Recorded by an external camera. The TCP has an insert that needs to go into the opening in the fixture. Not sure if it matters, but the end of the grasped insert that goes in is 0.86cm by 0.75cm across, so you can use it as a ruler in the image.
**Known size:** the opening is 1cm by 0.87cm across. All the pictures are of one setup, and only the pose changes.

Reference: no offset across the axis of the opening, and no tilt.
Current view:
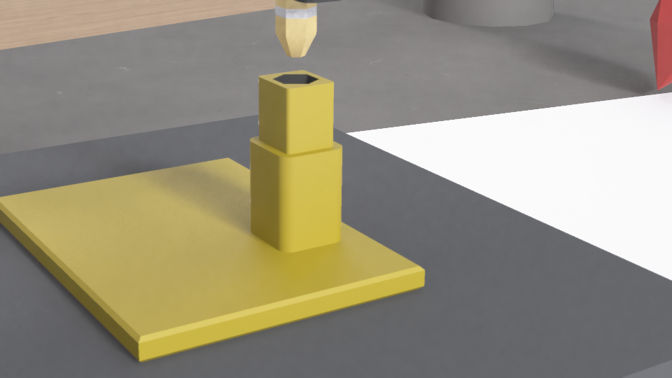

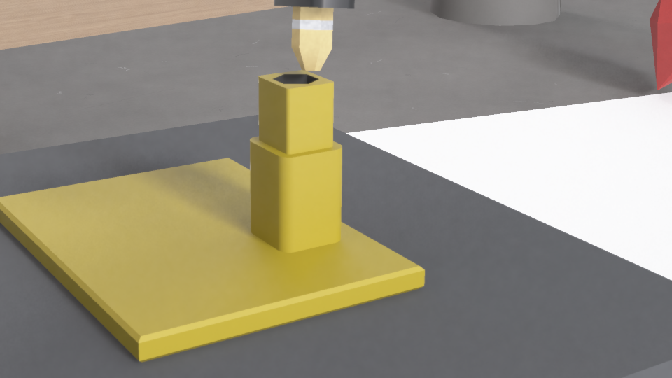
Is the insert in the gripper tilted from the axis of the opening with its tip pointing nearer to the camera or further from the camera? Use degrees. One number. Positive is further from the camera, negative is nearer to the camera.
-10.2

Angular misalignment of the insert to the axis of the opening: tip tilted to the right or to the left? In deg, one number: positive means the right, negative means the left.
-1.5

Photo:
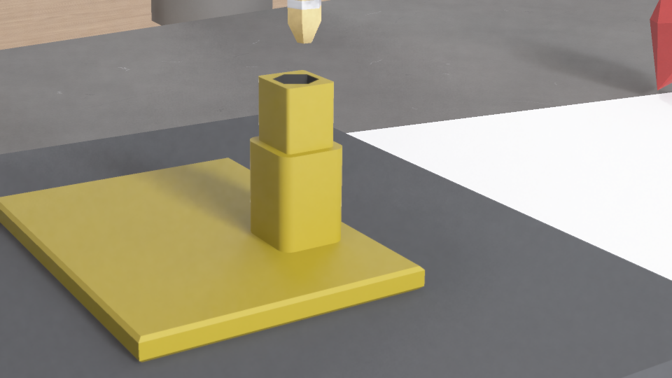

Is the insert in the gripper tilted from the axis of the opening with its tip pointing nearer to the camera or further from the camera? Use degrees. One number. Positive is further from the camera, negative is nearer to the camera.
0.8

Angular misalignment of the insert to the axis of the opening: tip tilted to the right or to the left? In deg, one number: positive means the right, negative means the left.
0.8

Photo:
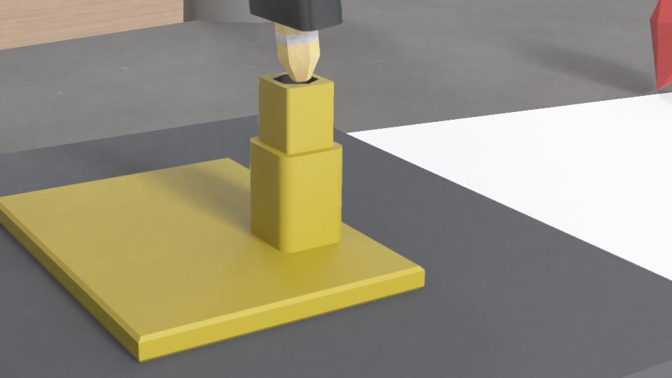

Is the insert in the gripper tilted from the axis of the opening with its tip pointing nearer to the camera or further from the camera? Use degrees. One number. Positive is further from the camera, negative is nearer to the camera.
3.9

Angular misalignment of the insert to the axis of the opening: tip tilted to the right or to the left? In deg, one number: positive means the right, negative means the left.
5.7

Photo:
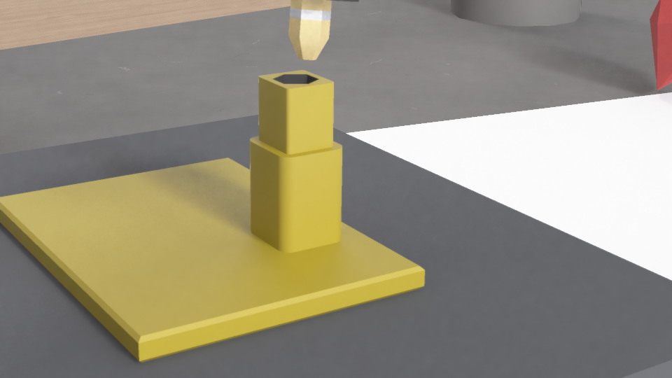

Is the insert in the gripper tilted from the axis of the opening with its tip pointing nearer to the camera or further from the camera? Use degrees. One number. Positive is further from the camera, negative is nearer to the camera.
-7.4

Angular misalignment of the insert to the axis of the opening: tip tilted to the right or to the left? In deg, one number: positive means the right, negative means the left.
-4.0

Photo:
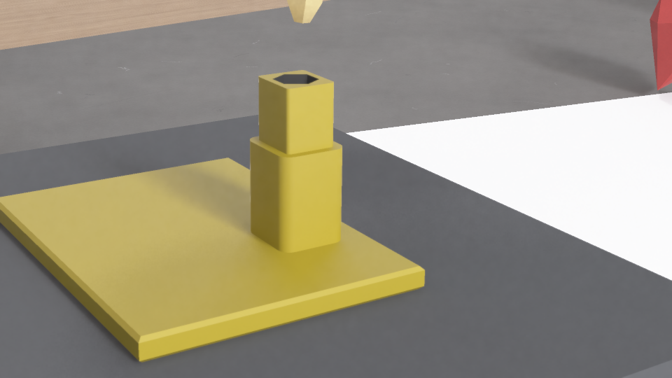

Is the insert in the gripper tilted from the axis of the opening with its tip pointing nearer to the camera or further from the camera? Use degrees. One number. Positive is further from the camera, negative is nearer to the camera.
3.2

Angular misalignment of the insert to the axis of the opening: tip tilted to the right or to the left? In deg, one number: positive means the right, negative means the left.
-5.0

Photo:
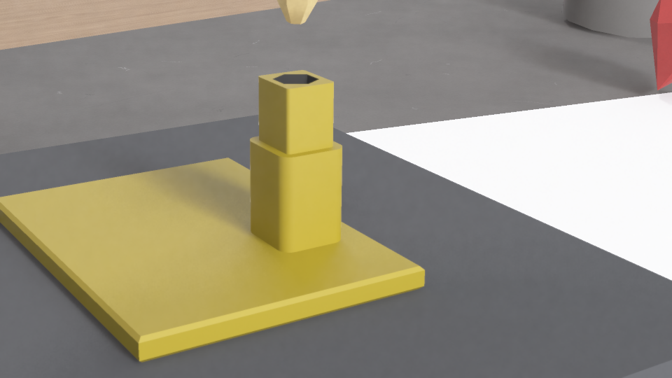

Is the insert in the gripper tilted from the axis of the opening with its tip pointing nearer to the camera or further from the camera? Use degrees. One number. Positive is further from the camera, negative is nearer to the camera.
4.8

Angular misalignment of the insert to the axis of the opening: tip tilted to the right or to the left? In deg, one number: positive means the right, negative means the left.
-2.7

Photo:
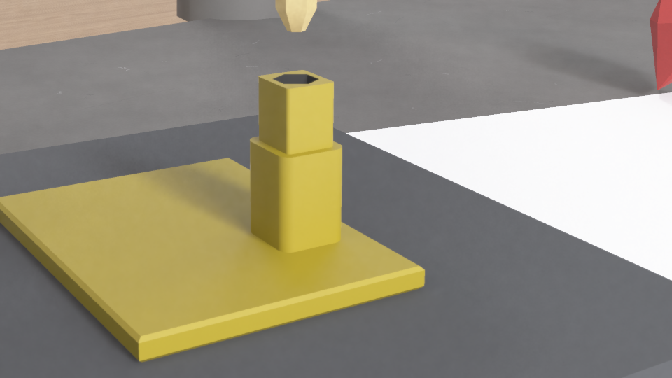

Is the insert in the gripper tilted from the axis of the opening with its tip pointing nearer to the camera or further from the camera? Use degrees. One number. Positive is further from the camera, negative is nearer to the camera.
-0.4

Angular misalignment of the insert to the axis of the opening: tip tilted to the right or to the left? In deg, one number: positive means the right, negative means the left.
0.2
